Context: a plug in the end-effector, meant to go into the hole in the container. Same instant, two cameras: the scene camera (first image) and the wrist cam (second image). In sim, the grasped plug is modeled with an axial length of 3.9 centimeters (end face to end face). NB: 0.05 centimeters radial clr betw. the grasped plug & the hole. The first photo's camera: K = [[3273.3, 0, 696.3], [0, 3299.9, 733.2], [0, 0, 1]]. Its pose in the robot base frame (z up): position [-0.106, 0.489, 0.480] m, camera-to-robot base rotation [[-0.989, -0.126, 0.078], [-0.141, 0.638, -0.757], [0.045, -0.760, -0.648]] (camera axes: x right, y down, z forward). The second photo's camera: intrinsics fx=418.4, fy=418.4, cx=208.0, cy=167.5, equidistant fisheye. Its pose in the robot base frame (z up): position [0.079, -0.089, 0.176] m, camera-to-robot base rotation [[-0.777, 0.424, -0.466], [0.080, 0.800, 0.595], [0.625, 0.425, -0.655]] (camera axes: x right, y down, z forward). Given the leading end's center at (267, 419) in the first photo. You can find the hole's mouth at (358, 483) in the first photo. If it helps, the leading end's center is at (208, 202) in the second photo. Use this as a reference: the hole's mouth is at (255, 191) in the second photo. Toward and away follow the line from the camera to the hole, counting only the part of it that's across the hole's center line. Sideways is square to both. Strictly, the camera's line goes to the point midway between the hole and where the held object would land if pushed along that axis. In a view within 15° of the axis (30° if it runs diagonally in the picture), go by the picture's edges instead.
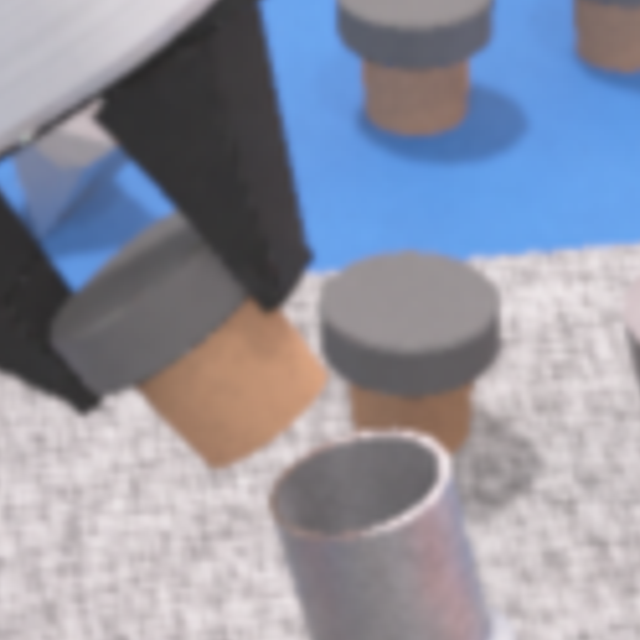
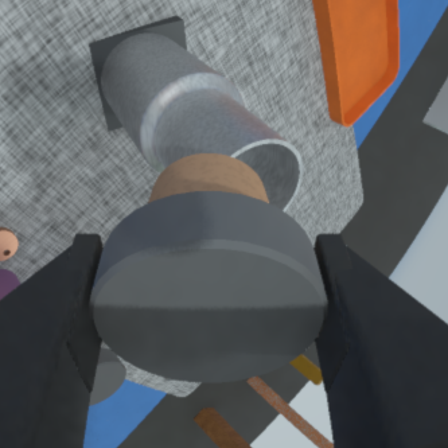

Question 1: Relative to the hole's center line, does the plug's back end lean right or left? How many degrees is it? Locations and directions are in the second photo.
21° left
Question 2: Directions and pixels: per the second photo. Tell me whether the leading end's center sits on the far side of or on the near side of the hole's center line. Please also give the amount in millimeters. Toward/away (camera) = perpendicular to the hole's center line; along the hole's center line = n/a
18.8 mm to the near side
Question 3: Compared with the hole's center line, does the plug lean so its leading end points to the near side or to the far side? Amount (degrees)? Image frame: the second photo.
16° to the far side
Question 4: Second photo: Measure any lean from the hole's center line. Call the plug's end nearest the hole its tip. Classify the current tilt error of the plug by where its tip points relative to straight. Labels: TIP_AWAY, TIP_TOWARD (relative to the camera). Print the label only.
TIP_AWAY
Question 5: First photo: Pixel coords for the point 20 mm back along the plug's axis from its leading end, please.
(202, 339)
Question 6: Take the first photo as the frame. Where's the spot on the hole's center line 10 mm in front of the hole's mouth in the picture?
(346, 440)
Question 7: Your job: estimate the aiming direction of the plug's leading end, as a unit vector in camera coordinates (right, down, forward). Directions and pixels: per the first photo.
[0.57, 0.71, 0.41]
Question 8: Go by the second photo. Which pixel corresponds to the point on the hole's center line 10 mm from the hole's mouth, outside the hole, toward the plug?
(273, 211)
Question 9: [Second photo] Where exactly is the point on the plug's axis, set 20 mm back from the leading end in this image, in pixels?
(208, 258)
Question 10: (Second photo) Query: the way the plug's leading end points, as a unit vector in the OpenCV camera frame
[0.00, -0.54, 0.84]
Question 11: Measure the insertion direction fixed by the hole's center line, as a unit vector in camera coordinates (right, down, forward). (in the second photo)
[-0.44, -0.51, 0.74]
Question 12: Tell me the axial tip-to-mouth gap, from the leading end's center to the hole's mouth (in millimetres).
8.7
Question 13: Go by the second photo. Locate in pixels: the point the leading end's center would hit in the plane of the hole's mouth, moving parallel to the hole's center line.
(194, 184)
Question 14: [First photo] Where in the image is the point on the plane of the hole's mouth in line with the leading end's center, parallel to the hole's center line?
(278, 456)
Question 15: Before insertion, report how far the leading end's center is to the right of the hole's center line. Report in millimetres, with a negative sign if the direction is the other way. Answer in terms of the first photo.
-13.4
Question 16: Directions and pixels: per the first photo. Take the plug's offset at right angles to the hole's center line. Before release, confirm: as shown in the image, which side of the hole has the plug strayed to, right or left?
Left
